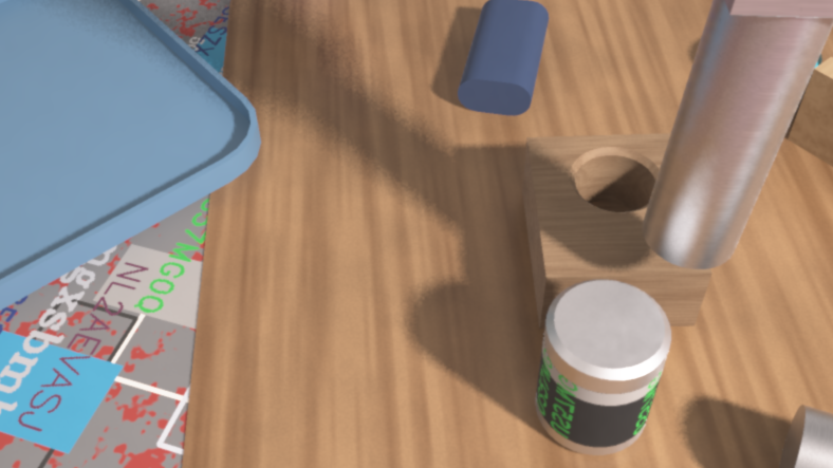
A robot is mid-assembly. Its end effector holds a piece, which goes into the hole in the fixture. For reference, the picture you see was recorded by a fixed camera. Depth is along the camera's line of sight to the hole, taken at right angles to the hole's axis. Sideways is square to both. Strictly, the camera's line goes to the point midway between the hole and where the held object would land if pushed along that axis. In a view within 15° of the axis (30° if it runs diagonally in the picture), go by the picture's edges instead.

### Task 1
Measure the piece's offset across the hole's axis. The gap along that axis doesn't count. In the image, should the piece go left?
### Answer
Yes
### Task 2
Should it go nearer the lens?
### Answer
No
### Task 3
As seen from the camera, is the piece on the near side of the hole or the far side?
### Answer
near
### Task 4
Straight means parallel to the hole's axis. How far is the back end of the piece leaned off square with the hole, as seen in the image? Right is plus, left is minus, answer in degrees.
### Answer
3°
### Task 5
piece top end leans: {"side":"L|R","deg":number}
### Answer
{"side":"R","deg":3}
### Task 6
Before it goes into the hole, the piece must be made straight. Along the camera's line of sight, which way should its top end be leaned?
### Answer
Toward the camera
